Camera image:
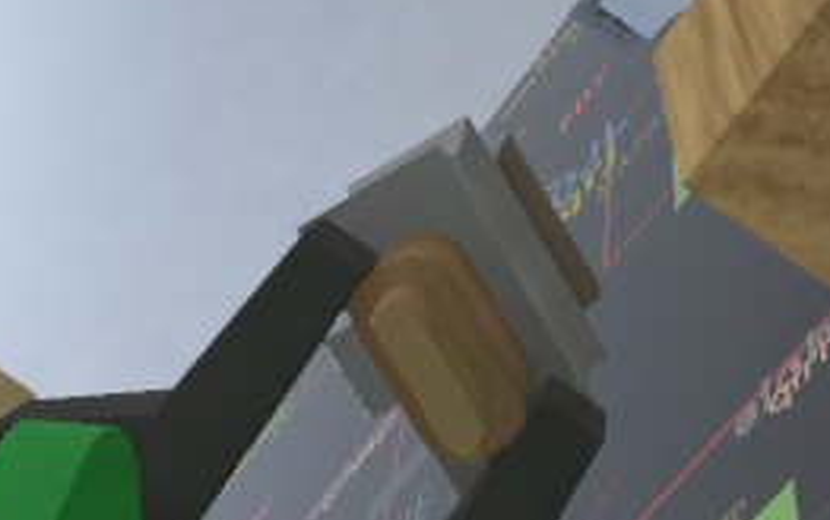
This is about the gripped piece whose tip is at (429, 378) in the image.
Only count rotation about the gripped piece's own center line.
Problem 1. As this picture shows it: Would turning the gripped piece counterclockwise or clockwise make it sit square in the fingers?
Counterclockwise
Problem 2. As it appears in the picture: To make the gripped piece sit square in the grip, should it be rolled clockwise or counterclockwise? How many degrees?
25 deg counterclockwise
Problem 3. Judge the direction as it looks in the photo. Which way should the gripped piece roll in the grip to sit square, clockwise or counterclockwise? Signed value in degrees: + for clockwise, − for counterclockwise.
-25
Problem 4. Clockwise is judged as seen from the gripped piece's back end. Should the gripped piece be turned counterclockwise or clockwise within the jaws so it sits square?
Clockwise
